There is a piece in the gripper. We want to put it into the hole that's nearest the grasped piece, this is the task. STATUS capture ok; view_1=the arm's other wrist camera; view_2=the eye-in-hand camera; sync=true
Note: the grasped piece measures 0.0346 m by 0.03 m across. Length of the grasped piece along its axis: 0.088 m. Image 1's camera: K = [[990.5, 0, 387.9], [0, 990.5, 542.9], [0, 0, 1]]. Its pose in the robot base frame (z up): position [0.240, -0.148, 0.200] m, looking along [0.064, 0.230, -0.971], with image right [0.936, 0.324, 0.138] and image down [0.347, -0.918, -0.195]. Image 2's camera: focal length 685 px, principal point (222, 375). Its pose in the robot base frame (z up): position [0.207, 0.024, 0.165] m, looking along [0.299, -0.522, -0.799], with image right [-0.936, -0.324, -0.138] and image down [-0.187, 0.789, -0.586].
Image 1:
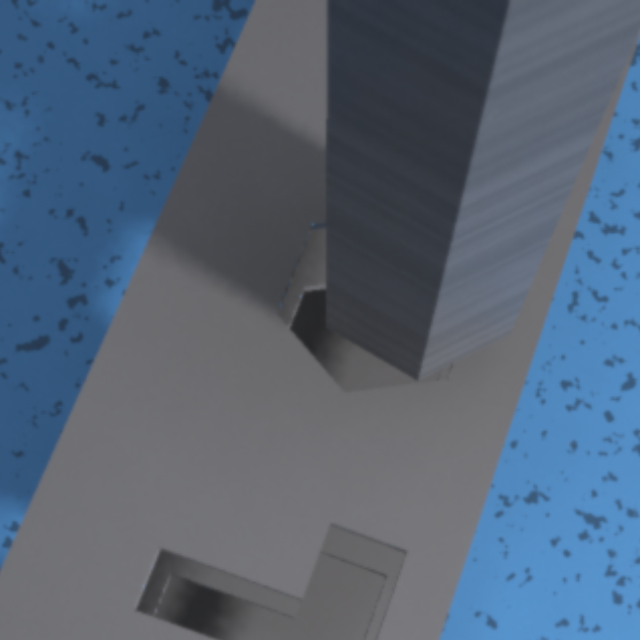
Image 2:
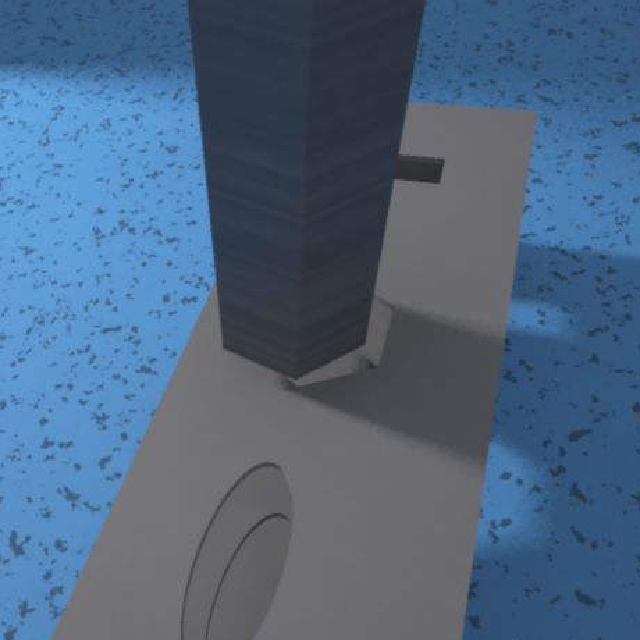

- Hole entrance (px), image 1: (379, 301)
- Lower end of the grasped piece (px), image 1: (418, 282)
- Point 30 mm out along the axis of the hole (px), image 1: (407, 208)
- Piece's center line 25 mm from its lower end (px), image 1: (435, 197)
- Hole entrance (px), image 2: (318, 324)
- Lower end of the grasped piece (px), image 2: (291, 315)
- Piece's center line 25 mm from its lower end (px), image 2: (294, 230)
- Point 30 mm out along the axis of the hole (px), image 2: (314, 222)
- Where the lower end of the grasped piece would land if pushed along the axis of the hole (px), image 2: (293, 330)
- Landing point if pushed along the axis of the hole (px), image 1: (413, 296)

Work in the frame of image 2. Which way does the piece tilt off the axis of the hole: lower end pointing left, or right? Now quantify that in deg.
4° left

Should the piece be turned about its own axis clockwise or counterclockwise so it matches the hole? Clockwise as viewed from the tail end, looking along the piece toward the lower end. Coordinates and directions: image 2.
Clockwise

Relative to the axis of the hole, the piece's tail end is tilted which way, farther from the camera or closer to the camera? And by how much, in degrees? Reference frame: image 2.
1° closer

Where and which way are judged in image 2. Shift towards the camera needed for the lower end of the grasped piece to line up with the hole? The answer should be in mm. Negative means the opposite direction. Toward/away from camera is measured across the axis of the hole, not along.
-1.3

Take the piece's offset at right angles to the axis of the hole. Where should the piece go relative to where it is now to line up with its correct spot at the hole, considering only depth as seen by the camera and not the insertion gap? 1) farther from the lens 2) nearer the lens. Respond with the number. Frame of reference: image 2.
1

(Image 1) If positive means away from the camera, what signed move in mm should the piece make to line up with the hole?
-2.9 mm

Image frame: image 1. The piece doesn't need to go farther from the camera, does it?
No, it doesn't.
